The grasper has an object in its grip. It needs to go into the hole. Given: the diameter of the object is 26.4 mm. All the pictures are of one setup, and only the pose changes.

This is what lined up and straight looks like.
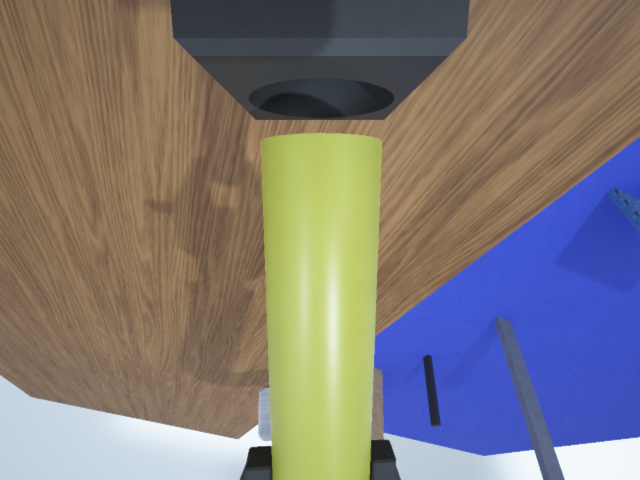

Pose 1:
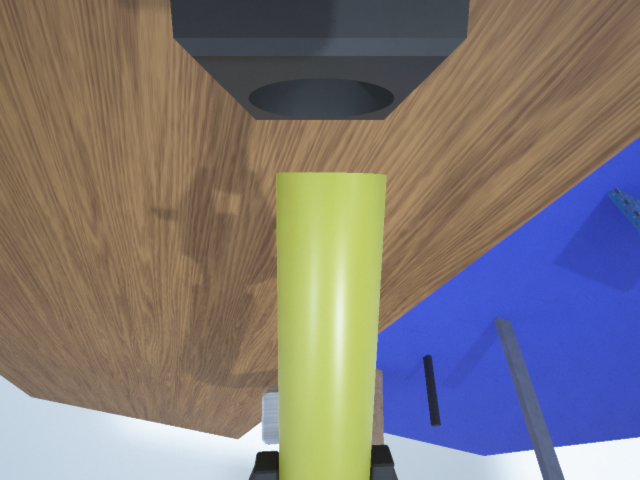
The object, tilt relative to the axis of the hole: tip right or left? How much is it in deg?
1° right

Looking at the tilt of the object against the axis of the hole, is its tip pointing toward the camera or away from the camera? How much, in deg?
0°
